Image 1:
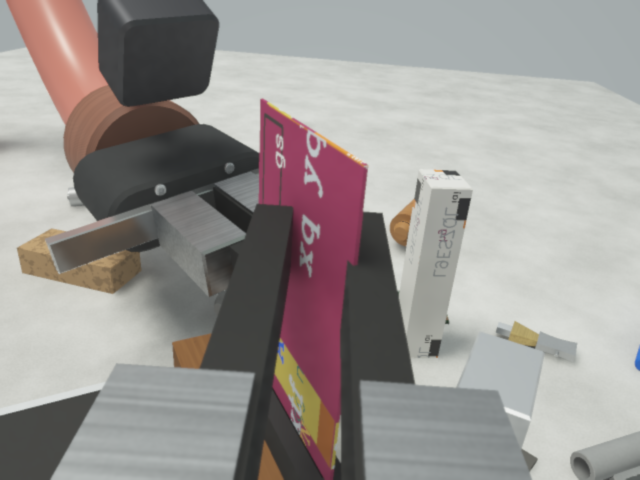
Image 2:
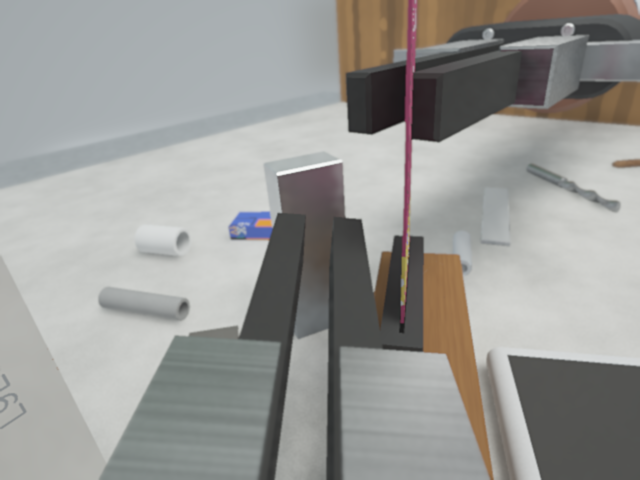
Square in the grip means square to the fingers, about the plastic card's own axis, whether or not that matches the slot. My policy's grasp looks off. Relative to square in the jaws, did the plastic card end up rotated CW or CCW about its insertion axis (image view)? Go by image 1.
CCW
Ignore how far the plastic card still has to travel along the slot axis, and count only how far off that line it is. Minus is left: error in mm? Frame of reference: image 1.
1.6 mm
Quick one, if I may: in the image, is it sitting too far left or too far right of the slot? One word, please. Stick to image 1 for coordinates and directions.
right
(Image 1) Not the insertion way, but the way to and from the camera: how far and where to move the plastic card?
3.3 mm farther from the camera
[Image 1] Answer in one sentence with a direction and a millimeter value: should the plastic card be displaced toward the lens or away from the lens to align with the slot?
It should be displaced 3.3 mm away from the lens.
